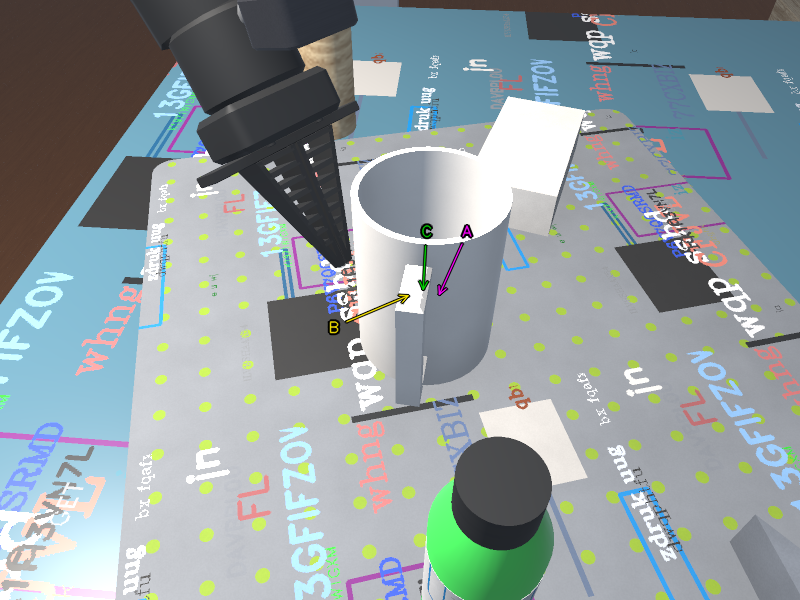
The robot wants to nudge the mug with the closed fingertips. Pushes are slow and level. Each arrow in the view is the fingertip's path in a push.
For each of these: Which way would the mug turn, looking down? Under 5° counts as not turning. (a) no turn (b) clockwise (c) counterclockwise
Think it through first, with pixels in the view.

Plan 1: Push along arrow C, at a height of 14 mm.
Center of mass: (425, 286)
Path: (425, 245) to (423, 289)
Looking along the push, its line passes 1 mm right of the center of mass.
That leaves almost no lever to turn it.
Answer: a
